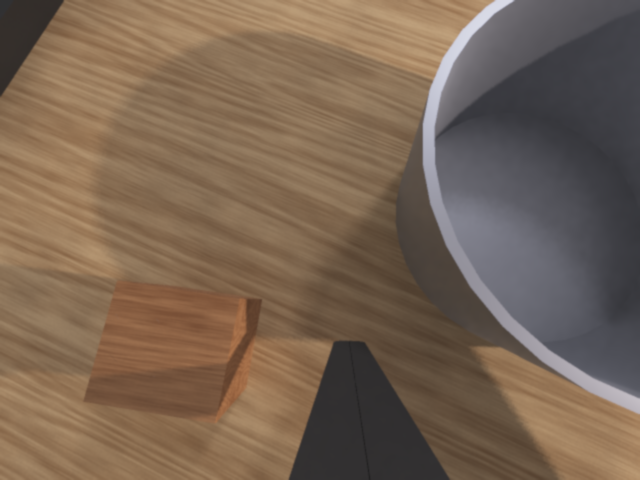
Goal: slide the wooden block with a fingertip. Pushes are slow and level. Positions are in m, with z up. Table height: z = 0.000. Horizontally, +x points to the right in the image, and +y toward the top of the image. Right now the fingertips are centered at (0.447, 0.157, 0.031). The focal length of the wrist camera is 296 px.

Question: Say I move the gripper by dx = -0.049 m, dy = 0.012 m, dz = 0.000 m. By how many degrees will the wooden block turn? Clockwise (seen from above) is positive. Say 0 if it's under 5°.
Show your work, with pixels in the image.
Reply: The push goes from (348, 347) to (222, 315).
In the image, it goes mostly left.
The center of mass is at (189, 340). Projected to the push's height, it's at (177, 344).
The push's line passes above the center of mass.
Pushing left, above the center of mass, turns it counterclockwise.
Answer: -8

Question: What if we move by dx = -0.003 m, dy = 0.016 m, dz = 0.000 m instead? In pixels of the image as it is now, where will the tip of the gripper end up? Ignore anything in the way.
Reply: (338, 304)

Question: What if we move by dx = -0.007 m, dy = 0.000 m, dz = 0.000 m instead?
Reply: (330, 347)

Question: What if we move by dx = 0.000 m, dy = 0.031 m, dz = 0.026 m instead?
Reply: (353, 257)
